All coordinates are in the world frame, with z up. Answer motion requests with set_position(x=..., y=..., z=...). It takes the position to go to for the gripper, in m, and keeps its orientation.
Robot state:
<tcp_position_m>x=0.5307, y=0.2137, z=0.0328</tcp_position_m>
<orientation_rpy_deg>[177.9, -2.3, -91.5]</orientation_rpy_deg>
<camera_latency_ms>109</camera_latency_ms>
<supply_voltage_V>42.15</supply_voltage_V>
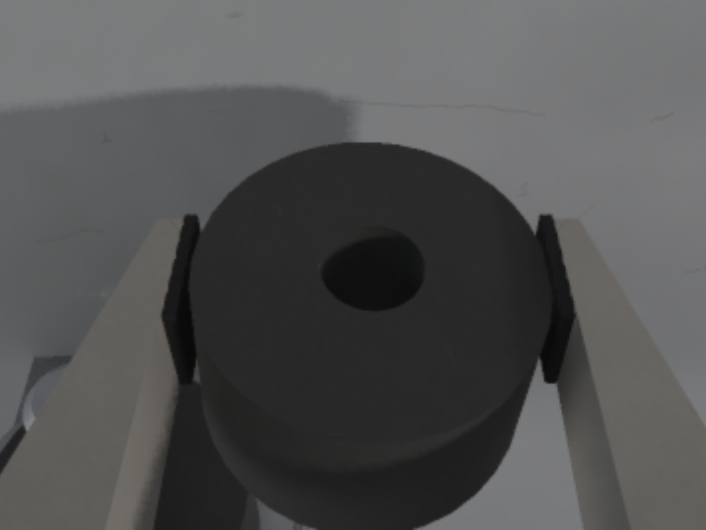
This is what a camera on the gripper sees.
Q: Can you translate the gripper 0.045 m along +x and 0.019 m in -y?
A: set_position(x=0.5757, y=0.1947, z=0.0328)

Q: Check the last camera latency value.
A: 109 ms
